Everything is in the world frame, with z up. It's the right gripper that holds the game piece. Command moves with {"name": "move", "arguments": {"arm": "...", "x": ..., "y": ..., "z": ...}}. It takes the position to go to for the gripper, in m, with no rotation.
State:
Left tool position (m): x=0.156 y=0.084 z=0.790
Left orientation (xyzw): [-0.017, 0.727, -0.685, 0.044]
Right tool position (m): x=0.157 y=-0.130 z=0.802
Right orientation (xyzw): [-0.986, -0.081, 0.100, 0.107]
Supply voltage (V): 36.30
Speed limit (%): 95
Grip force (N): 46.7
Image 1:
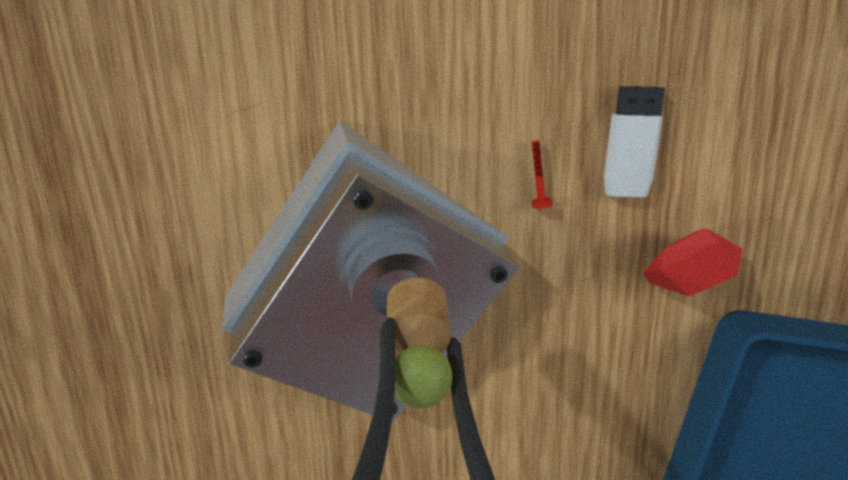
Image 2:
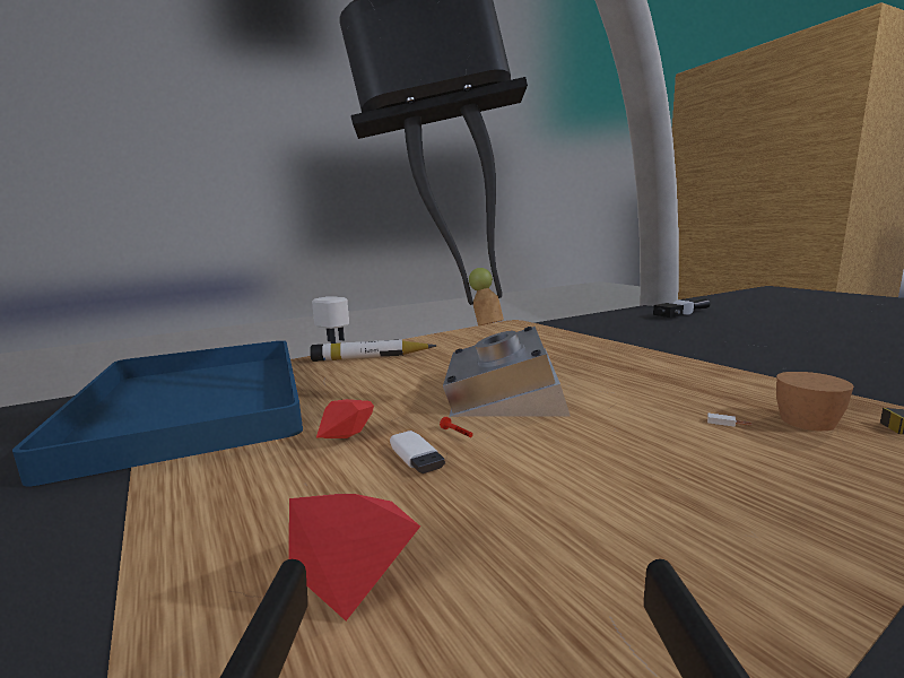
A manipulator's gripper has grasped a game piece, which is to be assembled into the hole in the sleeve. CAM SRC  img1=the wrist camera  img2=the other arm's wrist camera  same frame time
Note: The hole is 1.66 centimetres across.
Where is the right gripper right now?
x=0.157 y=-0.130 z=0.802
